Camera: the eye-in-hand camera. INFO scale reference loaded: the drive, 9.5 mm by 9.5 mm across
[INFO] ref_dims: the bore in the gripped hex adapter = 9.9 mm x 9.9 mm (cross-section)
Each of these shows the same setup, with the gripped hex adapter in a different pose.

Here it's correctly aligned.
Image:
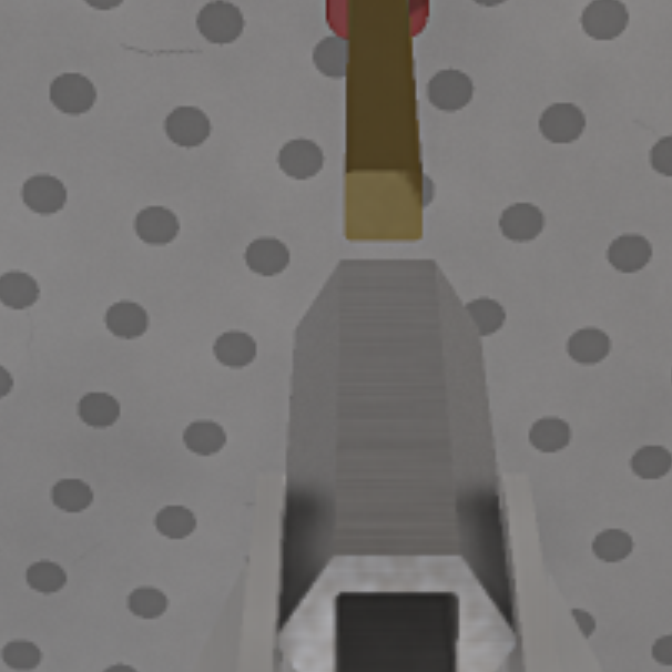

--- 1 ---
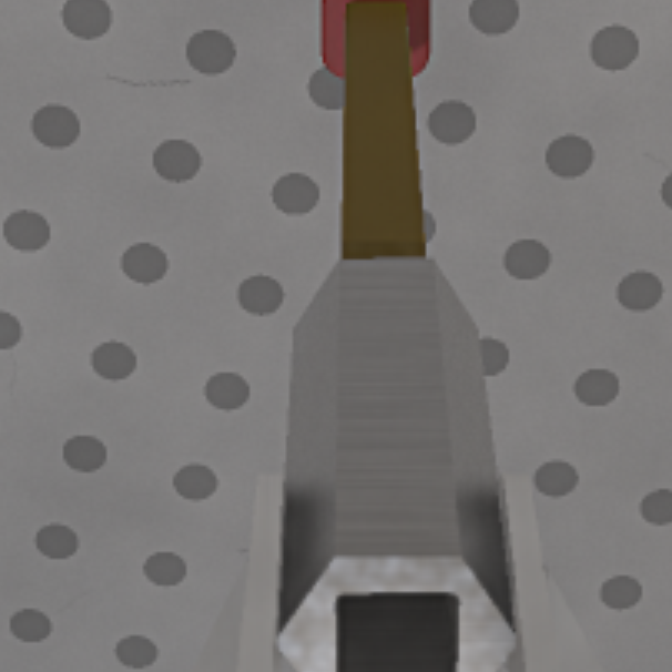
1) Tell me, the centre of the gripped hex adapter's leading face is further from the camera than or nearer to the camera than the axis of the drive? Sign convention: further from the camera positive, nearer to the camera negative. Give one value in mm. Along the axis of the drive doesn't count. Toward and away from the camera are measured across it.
-0.1
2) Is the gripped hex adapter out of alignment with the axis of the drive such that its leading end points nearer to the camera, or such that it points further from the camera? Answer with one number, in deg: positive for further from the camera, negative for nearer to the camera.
0
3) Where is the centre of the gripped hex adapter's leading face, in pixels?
[385, 326]

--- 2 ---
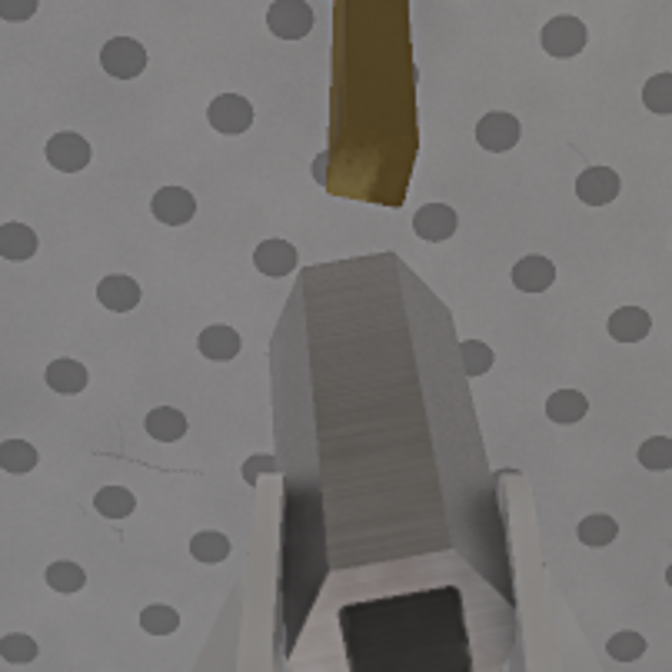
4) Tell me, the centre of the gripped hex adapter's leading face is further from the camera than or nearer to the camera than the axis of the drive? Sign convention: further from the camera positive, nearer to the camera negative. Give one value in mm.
7.0
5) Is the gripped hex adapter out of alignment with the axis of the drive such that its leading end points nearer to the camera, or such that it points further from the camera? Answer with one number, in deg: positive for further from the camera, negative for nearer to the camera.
-1
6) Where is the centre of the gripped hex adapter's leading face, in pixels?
[359, 325]

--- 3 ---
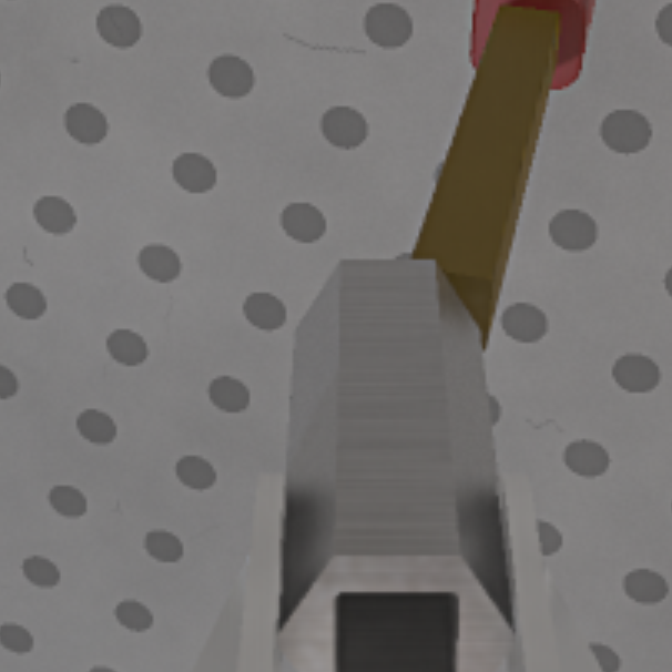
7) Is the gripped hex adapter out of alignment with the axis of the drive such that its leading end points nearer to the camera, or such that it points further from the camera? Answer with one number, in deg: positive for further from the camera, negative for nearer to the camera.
5
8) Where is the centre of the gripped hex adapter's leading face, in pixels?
[387, 327]

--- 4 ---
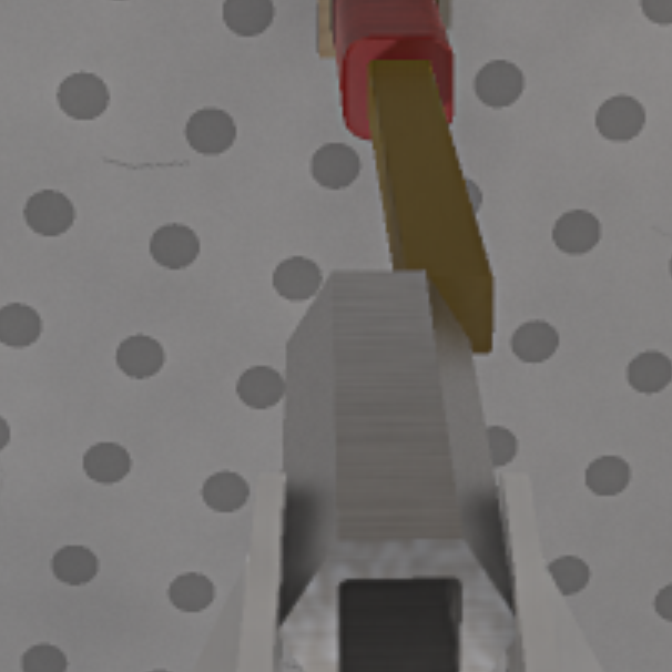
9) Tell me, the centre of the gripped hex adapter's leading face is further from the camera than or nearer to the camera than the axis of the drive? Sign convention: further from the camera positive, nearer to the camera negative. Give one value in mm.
0.4
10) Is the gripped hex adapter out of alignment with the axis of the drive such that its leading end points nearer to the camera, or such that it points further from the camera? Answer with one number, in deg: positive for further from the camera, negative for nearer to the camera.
-1
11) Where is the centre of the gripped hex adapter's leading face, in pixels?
[378, 341]

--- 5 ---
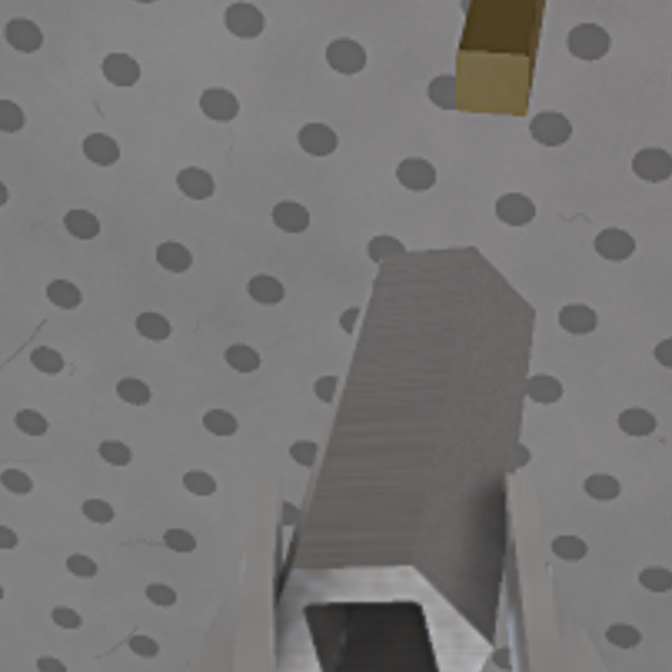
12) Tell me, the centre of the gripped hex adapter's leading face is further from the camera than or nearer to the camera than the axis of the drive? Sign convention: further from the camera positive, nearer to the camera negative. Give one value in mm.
0.0
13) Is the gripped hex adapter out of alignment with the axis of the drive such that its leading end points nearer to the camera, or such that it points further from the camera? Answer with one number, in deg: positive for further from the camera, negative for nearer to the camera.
4
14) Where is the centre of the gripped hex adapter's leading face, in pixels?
[444, 316]

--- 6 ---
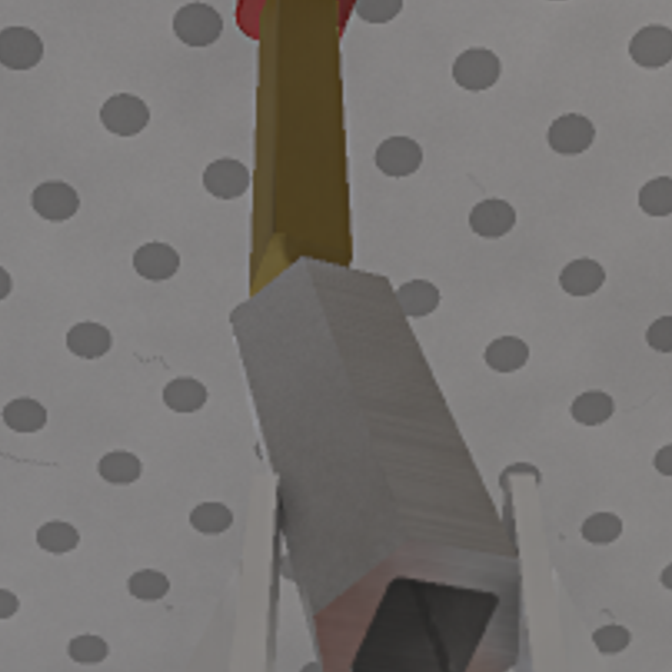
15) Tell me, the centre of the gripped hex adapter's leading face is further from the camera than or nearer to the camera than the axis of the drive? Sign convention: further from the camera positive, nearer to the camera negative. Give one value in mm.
0.4
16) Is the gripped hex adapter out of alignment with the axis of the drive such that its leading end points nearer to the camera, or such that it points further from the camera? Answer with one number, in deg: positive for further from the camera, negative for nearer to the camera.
4
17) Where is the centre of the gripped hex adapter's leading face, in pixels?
[315, 333]

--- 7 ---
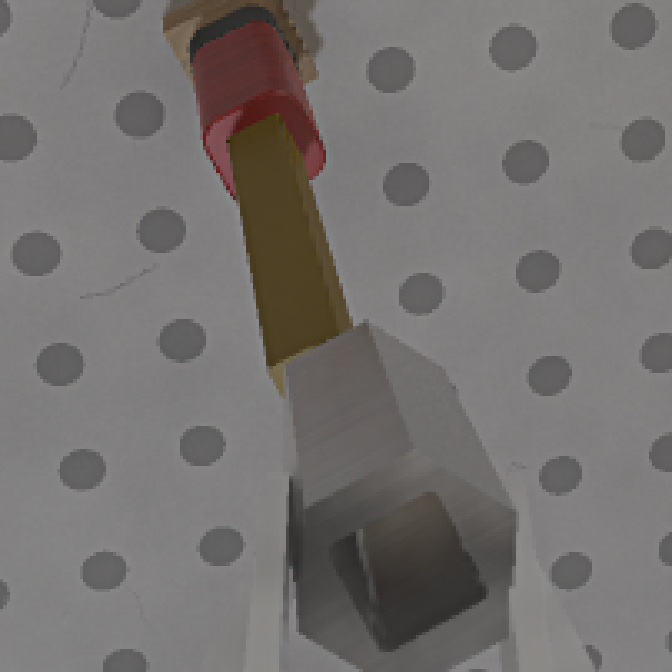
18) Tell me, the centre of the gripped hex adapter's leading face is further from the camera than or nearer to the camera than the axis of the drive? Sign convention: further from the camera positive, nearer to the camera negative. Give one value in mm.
-3.2
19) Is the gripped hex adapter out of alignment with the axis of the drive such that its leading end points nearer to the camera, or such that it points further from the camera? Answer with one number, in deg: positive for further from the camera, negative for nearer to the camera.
16
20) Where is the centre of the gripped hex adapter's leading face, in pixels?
[362, 410]
